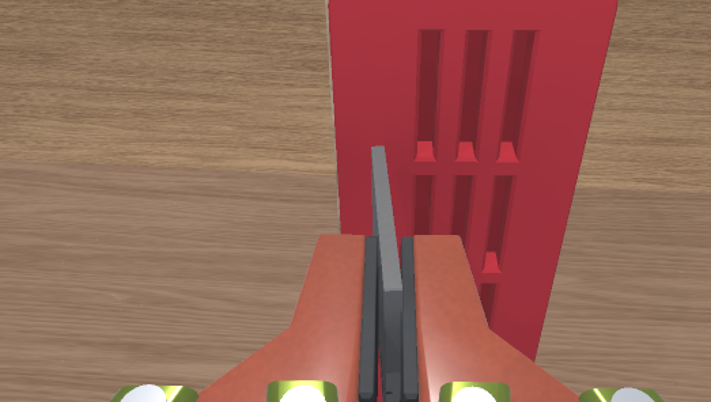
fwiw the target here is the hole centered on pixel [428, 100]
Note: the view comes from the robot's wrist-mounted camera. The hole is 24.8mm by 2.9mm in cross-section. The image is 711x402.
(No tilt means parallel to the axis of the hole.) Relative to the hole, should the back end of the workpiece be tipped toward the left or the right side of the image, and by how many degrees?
Toward the left side, 5 degrees
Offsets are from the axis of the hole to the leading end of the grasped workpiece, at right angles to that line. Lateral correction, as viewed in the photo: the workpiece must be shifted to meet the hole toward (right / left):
Right
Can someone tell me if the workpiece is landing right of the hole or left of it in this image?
It's landing left of it.
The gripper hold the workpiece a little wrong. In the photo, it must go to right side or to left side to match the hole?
Right side
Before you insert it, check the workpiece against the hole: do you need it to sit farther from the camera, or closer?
Closer
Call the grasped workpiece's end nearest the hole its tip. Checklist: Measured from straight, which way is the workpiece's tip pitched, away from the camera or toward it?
The tip is pitched 9° away from the camera.
